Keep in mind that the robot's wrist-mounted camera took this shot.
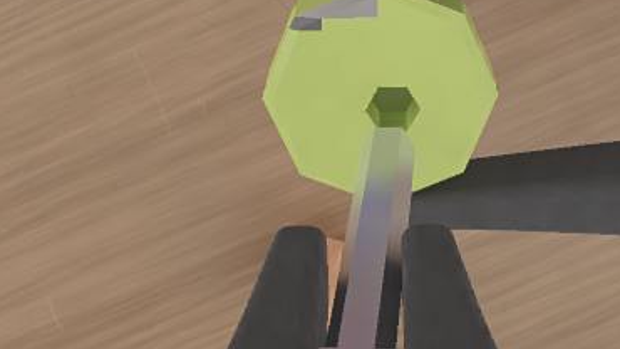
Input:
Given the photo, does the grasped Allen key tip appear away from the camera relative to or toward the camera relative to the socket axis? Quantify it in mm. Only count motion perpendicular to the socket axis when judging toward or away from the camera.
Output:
away, 1.5 mm

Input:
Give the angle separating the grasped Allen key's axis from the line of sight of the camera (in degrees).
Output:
27°

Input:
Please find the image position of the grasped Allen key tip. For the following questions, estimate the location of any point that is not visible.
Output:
(389, 146)

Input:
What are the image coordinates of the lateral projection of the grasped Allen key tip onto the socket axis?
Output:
(393, 137)

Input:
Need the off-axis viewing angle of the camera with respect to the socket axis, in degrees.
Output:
20°

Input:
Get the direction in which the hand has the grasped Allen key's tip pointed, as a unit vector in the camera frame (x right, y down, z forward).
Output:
[0.09, -0.40, 0.91]

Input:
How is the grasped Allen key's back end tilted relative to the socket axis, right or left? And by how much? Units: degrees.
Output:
left, 4°

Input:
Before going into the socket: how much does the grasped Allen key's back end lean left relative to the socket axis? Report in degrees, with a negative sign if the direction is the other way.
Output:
4

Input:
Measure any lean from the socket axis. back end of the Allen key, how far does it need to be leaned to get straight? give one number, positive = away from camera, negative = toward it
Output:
-4°

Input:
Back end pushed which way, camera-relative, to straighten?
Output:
Toward the camera.

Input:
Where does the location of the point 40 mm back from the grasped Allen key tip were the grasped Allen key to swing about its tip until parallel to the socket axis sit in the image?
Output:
(391, 279)

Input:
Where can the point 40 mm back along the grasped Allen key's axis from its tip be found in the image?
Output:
(366, 302)

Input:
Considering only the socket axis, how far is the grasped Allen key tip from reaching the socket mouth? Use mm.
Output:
11.0 mm

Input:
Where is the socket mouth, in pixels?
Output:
(392, 110)
